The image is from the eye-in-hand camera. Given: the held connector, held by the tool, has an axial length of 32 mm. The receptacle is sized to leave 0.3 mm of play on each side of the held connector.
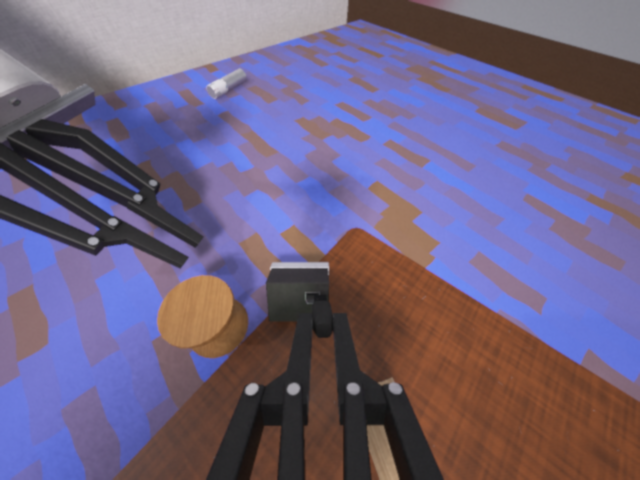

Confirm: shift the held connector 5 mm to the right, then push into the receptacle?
Not yet. That move goes the wrong way. Swing the held connector's back end 3° to the left and 4° further from the camera, pivoting on its tip. Shift the held connector 5 mm to the left. Then push it straight in.
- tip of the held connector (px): (320, 299)
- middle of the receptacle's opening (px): (312, 297)
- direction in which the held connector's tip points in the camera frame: [-0.06, -0.26, 0.96]
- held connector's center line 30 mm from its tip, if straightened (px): (320, 331)
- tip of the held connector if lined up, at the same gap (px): (312, 299)
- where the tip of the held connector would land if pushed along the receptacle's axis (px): (320, 297)
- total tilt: 5°
